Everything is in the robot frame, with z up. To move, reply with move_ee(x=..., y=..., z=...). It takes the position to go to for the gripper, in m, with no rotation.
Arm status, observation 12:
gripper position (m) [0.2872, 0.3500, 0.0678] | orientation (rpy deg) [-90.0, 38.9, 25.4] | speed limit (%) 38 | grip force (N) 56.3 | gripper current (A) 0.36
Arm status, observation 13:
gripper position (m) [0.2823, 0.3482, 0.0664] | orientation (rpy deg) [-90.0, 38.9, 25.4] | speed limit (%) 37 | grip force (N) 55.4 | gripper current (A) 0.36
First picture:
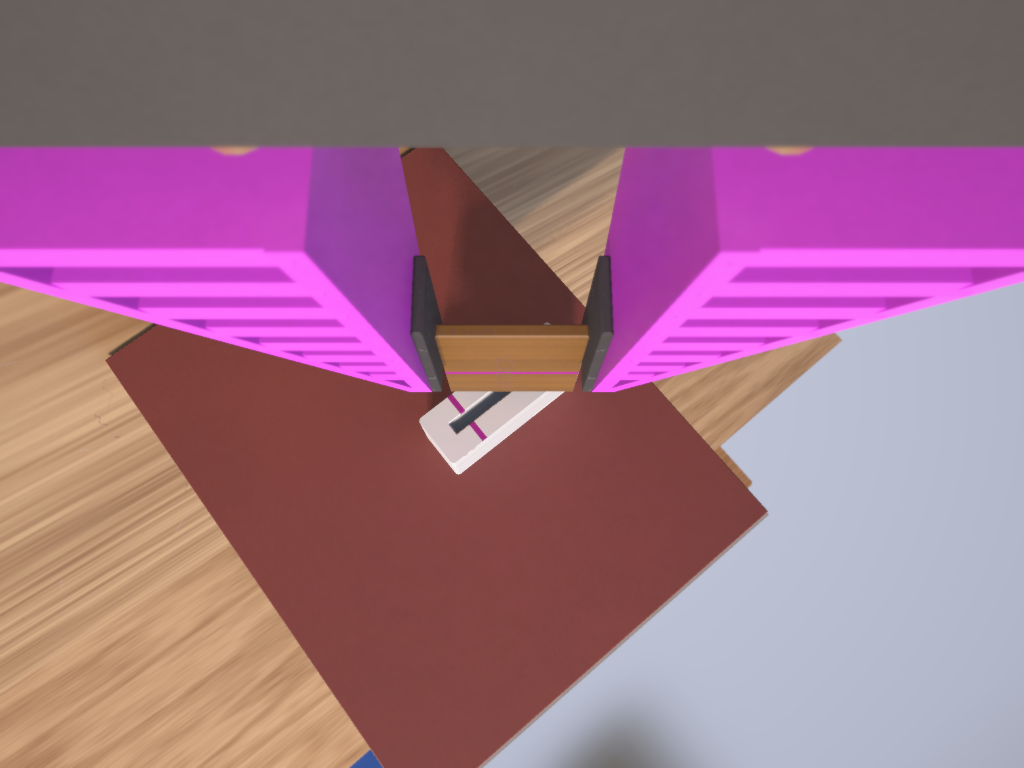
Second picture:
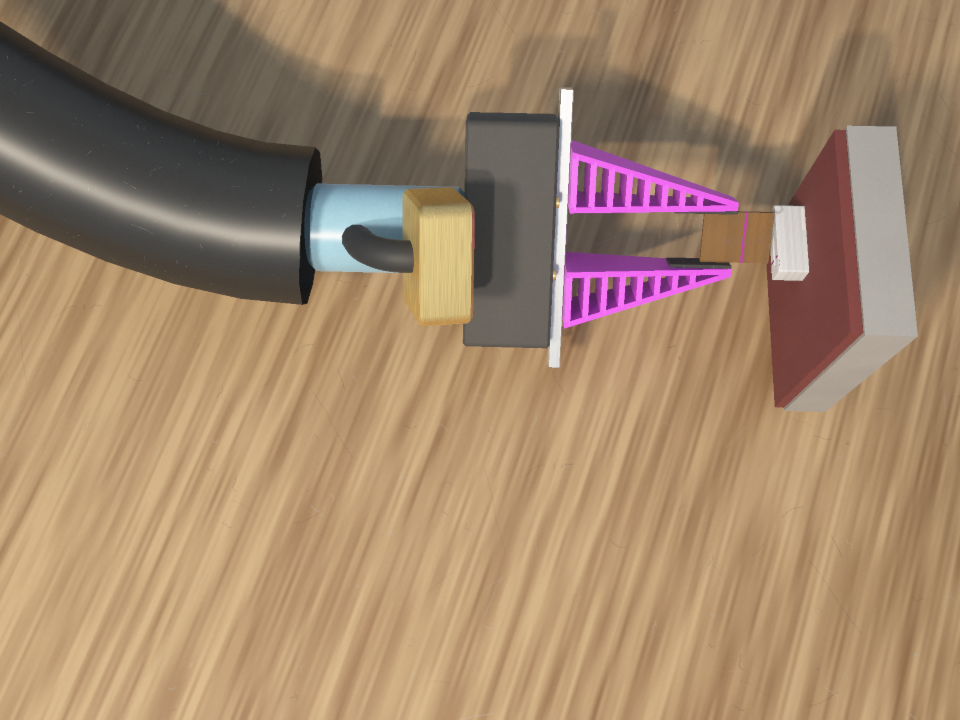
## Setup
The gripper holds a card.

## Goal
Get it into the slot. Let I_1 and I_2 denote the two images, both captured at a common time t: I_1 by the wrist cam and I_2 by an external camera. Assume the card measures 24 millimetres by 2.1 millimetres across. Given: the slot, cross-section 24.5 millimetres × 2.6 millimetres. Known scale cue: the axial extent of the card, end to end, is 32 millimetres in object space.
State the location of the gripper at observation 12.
[0.2872, 0.3500, 0.0678]

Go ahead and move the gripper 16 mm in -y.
move_ee(x=0.2823, y=0.3322, z=0.0664)

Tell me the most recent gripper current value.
0.36 A
